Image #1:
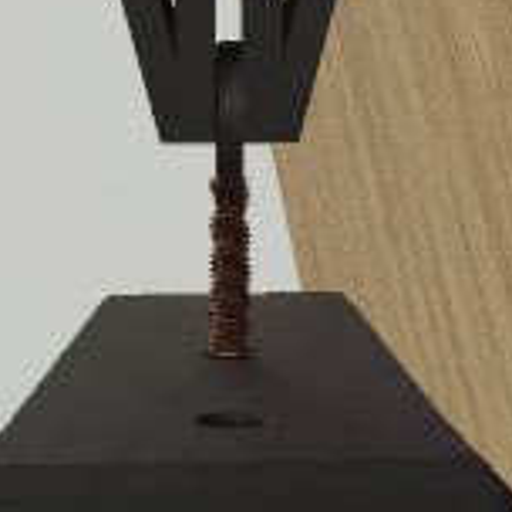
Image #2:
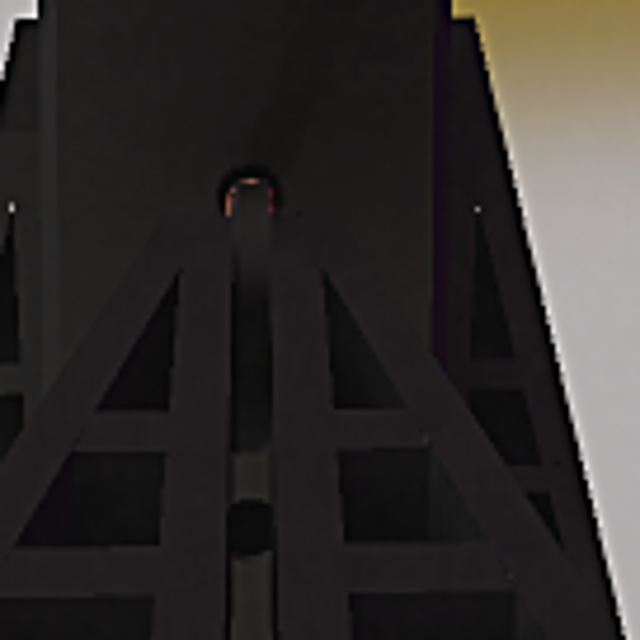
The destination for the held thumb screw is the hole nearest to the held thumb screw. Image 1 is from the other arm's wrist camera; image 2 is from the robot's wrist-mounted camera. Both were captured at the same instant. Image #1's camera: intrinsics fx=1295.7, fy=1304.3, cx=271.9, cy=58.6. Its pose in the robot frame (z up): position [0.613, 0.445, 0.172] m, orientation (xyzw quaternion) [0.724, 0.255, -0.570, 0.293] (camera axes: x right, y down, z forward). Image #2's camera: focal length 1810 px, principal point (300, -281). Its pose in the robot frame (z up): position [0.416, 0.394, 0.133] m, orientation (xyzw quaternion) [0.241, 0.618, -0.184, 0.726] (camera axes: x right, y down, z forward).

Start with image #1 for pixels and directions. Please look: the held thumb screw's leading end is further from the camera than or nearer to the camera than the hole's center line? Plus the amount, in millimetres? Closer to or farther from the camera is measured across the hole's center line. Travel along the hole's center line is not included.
0.3 mm nearer
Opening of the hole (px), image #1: (230, 354)
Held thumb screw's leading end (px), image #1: (230, 353)
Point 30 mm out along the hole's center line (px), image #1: (228, 21)
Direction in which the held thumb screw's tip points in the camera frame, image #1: [0.01, 1.00, -0.06]
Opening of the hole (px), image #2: (251, 195)
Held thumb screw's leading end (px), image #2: (251, 200)
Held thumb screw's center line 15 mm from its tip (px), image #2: (251, 276)
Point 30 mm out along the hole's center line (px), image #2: (251, 367)
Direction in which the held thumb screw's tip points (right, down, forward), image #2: [-0.03, -0.09, 1.00]
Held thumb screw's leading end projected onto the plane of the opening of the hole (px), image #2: (251, 200)
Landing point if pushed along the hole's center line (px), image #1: (230, 355)

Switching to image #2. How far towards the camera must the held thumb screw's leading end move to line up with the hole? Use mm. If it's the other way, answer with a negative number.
0.3

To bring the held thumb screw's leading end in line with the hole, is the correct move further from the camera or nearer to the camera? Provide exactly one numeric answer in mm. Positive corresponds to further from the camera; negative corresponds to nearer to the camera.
-0.3
